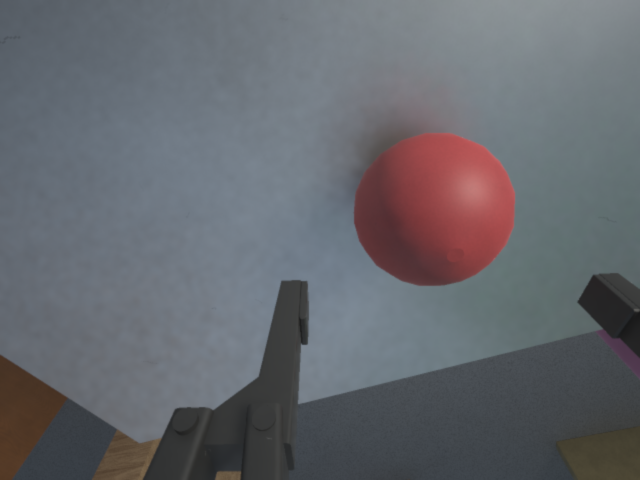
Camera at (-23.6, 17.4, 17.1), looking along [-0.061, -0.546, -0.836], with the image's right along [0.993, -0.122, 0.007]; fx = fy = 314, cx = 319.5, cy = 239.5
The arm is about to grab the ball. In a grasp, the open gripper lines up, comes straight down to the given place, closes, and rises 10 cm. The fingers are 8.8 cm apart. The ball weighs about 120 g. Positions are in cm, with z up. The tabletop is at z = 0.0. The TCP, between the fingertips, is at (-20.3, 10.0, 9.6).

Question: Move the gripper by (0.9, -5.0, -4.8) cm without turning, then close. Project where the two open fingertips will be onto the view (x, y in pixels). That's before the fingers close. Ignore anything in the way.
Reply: (341, 299) and (506, 295)

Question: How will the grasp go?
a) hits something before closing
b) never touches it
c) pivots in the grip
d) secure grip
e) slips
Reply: b

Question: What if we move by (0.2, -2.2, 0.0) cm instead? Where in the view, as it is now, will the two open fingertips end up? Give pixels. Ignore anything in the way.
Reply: (323, 338) and (570, 332)

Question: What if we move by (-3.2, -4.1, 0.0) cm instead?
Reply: (243, 376) and (465, 372)

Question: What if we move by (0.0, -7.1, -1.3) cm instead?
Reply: (330, 382) and (514, 379)

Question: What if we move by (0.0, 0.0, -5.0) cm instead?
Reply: (311, 217) and (505, 213)

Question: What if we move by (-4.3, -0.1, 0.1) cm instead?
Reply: (177, 310) and (447, 304)
